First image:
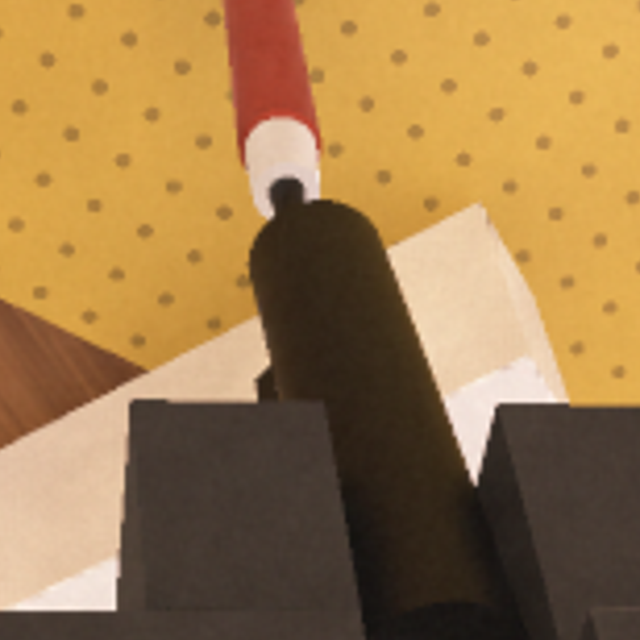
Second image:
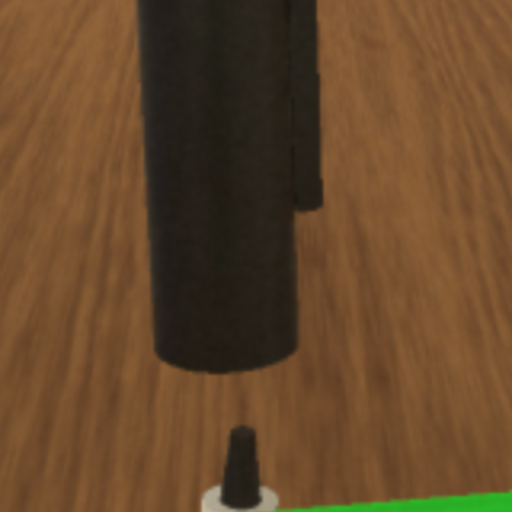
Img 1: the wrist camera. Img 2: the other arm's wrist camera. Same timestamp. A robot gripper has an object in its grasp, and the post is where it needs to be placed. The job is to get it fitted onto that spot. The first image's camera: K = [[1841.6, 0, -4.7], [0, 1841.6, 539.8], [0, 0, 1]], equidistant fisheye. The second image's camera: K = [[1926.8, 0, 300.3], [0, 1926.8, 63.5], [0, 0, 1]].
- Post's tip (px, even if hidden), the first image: (291, 224)
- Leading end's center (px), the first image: (316, 260)
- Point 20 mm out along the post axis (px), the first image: (306, 332)
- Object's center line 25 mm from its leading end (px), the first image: (361, 407)
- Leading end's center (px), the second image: (226, 347)
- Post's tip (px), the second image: (243, 431)
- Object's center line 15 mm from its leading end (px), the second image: (219, 179)
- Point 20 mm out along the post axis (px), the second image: (250, 211)
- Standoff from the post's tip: 7 mm
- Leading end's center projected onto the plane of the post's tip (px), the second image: (224, 427)
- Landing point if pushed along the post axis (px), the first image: (310, 222)

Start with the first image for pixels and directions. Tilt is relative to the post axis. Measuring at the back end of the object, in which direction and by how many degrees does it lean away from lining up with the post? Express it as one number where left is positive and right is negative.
-4°

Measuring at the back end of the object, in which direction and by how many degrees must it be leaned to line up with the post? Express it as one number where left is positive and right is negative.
+4°

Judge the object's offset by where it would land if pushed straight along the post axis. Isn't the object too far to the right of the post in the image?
Yes

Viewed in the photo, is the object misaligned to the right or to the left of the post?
Right
